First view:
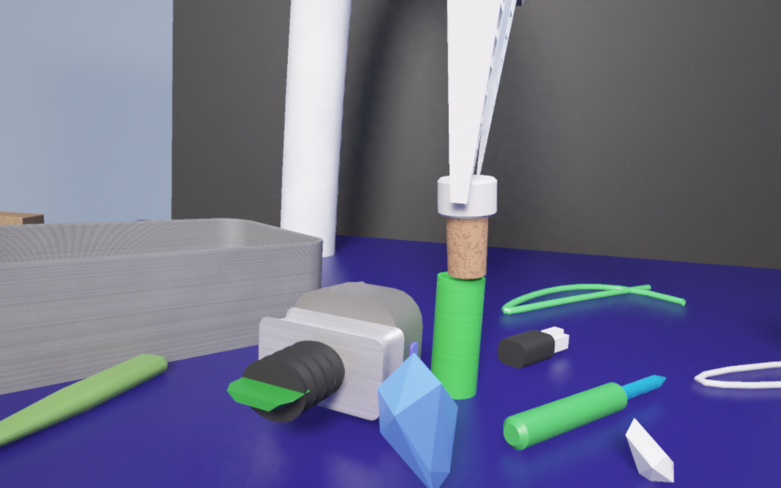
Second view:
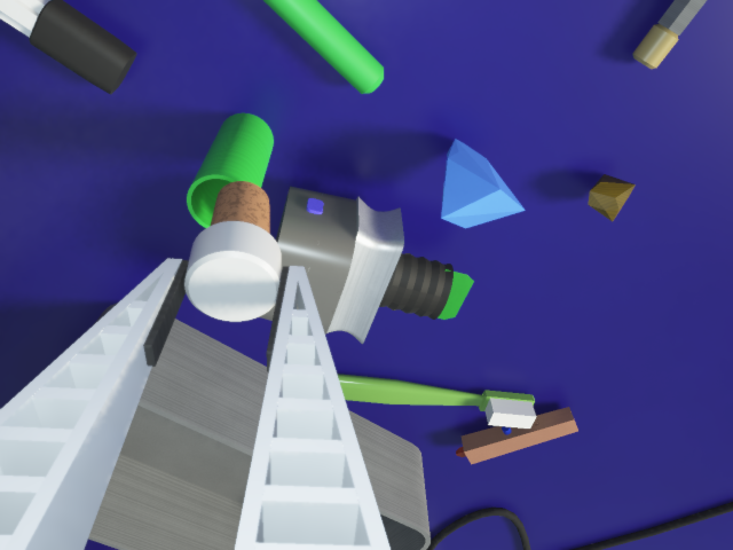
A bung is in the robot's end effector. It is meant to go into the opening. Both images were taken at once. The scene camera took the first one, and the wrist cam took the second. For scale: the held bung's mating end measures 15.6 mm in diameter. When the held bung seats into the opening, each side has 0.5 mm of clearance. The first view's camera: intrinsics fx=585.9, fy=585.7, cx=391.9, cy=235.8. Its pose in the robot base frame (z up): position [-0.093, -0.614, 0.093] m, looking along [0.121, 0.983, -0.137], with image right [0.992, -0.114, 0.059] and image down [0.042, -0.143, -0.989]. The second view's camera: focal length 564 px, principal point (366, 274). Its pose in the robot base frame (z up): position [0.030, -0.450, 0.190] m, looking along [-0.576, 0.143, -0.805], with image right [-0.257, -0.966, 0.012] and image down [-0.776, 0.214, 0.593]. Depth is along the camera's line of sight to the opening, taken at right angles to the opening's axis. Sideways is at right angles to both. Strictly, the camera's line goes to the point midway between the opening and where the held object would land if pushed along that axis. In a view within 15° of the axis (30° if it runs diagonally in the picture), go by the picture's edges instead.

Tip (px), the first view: (466, 273)
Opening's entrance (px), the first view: (461, 276)
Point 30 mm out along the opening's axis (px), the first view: (467, 201)
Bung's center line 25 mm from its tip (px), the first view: (467, 209)
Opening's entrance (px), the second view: (220, 204)
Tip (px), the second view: (243, 203)
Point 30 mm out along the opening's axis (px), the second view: (196, 265)
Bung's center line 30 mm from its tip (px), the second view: (235, 272)
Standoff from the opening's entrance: 3 mm
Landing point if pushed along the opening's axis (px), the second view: (244, 198)
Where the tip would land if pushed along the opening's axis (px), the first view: (466, 280)
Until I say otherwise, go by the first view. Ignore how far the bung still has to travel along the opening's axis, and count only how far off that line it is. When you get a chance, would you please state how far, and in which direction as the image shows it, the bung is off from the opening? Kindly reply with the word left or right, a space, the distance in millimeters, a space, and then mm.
right 2 mm
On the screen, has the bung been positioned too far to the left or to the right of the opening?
It has been positioned too far to the right.
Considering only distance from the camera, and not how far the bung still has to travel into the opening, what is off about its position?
It is too close to the camera
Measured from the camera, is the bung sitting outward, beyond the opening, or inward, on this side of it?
Inward
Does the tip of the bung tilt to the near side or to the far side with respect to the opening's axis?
Far side
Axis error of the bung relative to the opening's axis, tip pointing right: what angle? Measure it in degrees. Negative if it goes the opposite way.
4
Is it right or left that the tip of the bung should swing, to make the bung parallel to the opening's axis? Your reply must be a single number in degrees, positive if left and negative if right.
4
